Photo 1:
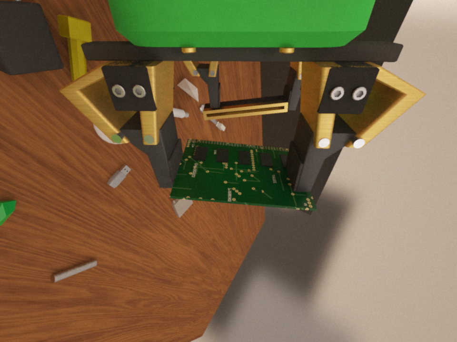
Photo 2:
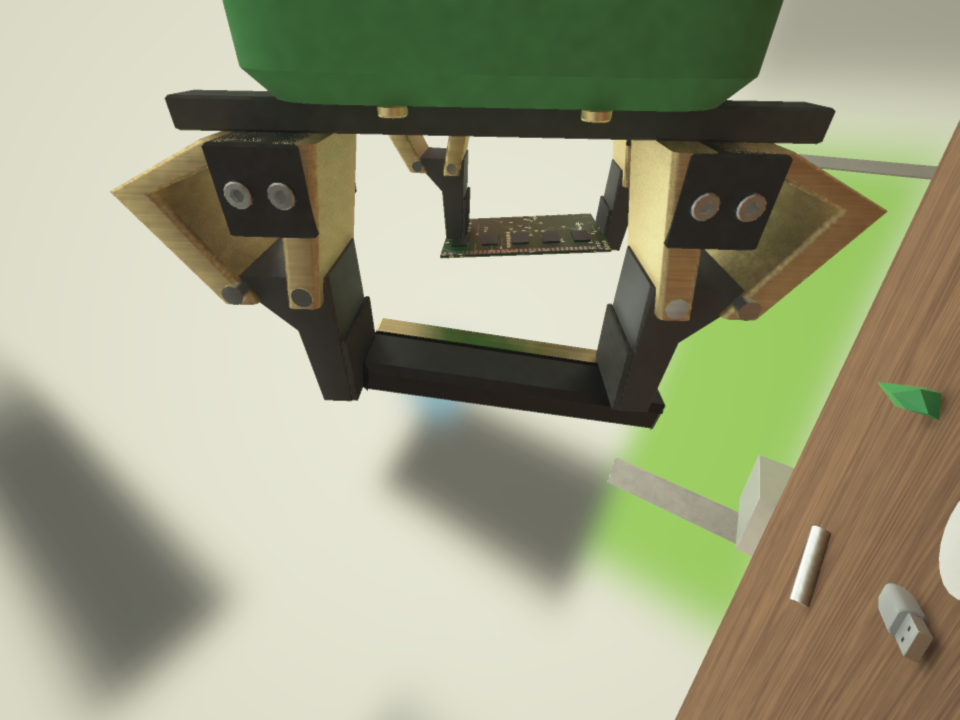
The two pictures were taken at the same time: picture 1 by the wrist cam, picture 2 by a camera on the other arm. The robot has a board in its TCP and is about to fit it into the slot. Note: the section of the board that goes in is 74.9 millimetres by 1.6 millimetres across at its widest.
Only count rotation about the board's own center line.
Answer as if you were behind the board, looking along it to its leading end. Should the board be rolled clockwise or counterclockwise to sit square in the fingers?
Counterclockwise

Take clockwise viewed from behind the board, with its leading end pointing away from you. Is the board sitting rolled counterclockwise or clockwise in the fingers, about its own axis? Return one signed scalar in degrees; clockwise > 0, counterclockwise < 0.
6
